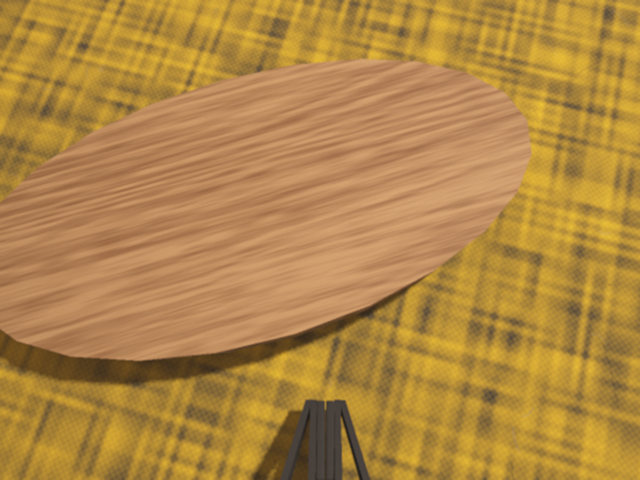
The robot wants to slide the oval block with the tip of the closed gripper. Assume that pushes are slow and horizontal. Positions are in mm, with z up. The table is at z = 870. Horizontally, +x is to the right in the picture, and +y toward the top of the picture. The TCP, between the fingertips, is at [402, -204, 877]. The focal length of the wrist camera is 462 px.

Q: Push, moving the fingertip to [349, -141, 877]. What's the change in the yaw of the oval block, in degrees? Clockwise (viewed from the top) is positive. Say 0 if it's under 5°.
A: 37

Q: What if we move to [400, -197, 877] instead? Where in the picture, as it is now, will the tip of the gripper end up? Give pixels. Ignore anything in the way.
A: [319, 376]

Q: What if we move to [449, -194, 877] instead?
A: [488, 367]
